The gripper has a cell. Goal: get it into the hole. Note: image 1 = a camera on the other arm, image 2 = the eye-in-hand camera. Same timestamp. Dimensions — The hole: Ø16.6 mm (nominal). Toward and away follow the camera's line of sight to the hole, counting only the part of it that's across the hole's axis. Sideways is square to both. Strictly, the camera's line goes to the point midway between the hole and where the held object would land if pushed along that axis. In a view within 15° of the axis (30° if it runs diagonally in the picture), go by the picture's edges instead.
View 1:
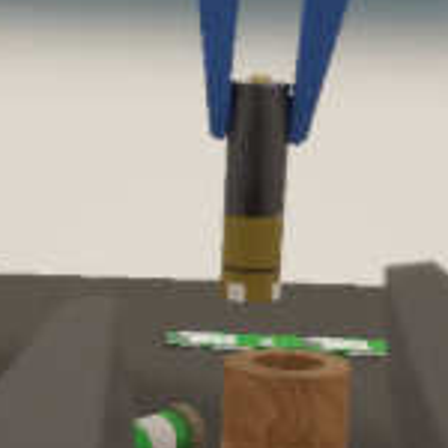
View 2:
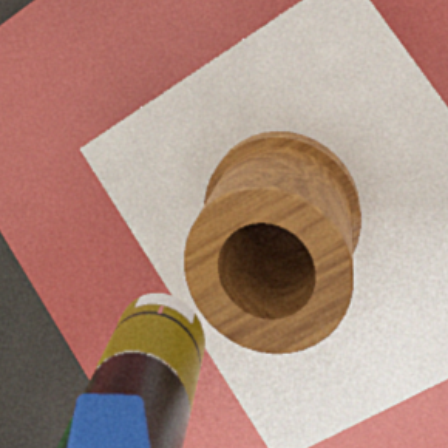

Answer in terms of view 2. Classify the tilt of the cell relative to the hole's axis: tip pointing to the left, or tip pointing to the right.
left
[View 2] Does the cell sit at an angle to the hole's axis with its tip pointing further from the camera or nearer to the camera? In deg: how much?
1 degree further
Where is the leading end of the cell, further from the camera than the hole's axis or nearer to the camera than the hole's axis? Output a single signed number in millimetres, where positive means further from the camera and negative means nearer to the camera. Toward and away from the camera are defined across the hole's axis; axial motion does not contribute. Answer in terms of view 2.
12.8
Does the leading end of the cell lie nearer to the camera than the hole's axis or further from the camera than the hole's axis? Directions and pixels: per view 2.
further
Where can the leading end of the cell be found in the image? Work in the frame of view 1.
[249, 296]
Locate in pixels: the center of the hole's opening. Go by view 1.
[288, 361]
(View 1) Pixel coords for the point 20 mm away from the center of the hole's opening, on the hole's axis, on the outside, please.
[292, 275]
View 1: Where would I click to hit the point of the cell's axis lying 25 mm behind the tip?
[254, 191]
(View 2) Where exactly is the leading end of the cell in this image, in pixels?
[161, 336]
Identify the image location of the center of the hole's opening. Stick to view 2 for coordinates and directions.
[265, 270]
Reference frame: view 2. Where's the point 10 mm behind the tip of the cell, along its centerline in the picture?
[150, 366]
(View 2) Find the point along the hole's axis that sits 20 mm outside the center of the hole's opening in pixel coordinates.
[252, 321]
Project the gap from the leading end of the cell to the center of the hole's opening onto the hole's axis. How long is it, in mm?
12.1 mm
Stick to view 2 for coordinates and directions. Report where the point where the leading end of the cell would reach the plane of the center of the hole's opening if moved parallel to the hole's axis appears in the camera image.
[176, 305]
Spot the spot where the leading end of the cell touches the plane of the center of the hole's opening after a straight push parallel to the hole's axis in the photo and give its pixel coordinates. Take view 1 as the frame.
[247, 346]
